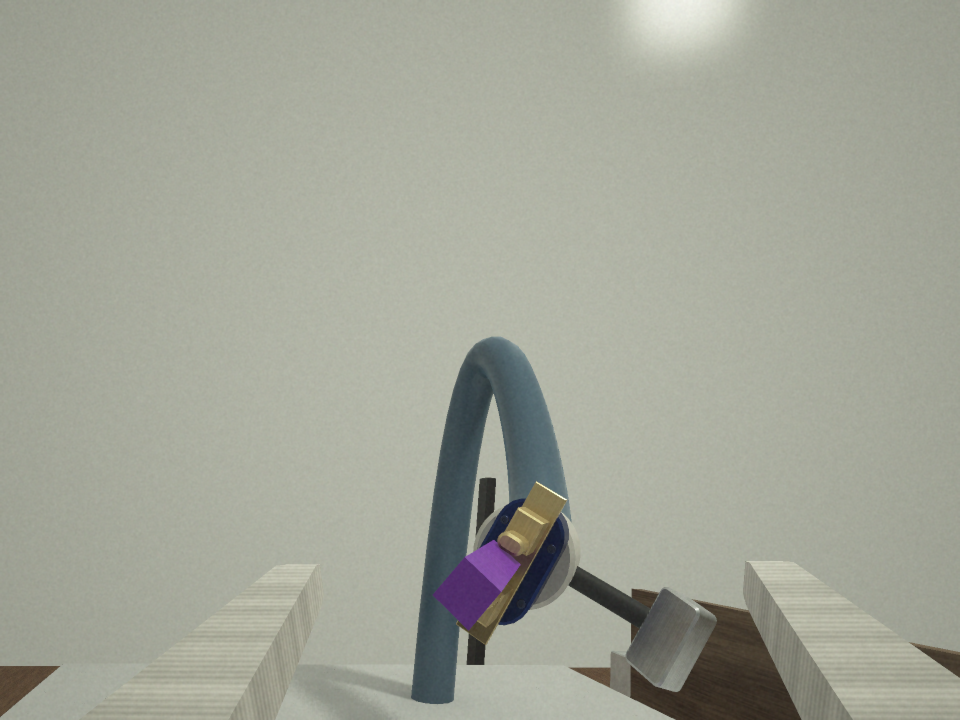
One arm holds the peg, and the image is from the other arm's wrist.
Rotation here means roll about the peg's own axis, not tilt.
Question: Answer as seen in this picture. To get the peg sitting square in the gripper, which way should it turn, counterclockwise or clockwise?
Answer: counterclockwise
